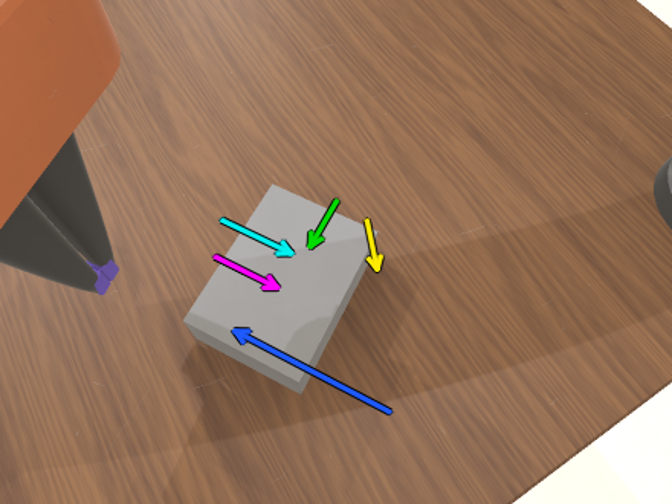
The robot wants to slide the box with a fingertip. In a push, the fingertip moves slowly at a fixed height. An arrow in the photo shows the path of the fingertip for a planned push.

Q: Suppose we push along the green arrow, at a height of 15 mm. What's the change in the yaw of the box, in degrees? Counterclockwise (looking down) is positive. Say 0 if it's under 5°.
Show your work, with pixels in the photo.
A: The push goes from (336, 201) to (310, 246).
In the photo, it goes mostly down.
The center of mass is at (286, 285).
The push's line passes through the center of mass.
Pushing down, through the center of mass, slides it with almost no turn.
Answer: 0
